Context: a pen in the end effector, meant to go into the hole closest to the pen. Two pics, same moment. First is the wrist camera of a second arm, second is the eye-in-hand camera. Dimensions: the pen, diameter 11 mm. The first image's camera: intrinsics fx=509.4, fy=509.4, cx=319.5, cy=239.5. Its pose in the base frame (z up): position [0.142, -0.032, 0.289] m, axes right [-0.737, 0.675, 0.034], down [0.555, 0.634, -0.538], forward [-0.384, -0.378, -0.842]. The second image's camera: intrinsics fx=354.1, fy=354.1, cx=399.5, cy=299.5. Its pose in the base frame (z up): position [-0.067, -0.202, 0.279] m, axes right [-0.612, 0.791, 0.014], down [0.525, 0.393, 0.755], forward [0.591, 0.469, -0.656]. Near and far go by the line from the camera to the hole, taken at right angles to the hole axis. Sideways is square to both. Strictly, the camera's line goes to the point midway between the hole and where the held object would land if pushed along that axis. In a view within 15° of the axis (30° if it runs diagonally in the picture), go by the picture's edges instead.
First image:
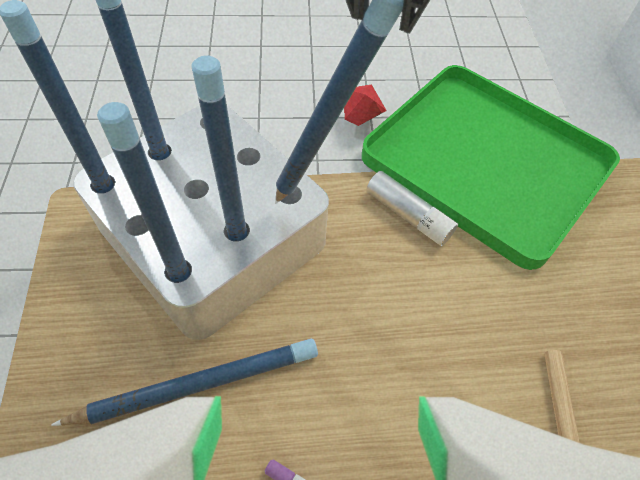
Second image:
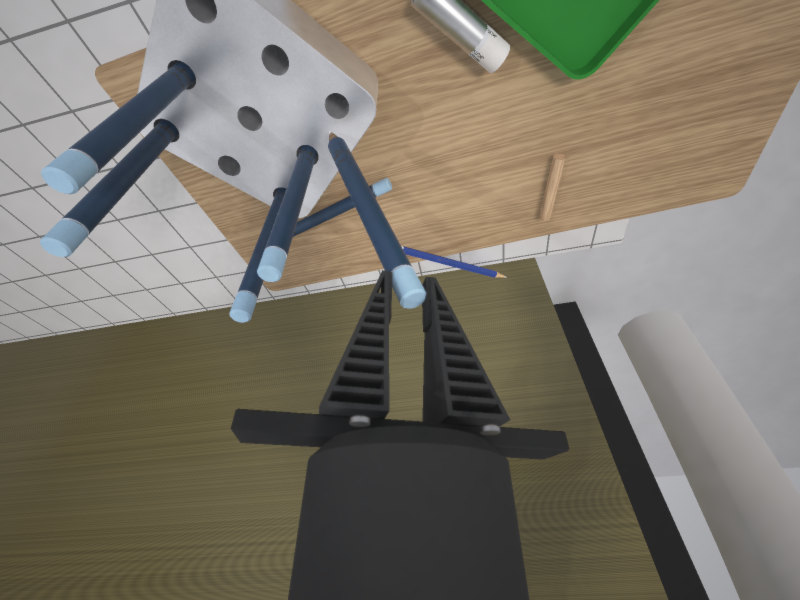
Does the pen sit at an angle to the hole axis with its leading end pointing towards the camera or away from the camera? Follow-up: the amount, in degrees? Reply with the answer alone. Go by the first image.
6° away
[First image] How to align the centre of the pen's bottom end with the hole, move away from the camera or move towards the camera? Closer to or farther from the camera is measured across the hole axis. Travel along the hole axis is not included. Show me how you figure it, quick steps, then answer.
The first image: leading end at [275, 203], hole at [289, 194]
The second image: leading end at [329, 131], hole at [336, 106]
Let g be the gap along the axis, d the offset away from the first image's camera, and s the offset to the right in the first image
s ≈ -8.4 mm
In the first image it looks -5.0 mm out along the axis: 0.61 g + 0.79 d + 0.02 s = -5.0
In the second image it looks 15.1 mm out along the axis: 0.37 g - 0.75 d - 0.55 s = 15.1
Solving: g = 6.2 mm, d = -10.9 mm
So: Away
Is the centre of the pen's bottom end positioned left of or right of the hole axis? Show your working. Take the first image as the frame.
Leading end at [275, 203], hole at [289, 194]
Gap along the axis ≈ 6.2 mm
Pushed straight in, it lands at [276, 209]
Its miss has a component of 14.2 px left
Scale that way ≈ 1.69 px/mm
Offset = 14.2 / 1.69 = 8.4 mm
So: Left
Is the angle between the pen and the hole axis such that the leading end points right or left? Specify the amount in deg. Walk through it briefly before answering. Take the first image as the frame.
Leading end at [275, 203]
50 mm back along its center line: [303, 153]
If it were straight, that would be at [271, 142]
The difference has a component of 31.4 px right
At about 2.02 px/mm, that's 31.4 / 2.02 = 15.5 mm
Its rear end leans asin(15.5 / 50) = 18° that way, so its leading end points left
So: 18° left
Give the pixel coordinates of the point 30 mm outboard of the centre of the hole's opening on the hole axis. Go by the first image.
[288, 160]
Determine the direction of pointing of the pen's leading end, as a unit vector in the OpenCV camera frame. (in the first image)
[-0.35, 0.43, 0.83]
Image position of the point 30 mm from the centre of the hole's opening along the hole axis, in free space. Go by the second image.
[331, 127]
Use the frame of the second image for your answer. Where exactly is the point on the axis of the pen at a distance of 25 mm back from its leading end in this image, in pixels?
[339, 150]
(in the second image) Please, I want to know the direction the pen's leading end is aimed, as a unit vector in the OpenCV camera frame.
[-0.34, -0.73, 0.59]
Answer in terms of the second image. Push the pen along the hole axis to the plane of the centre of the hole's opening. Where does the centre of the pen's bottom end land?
[331, 127]
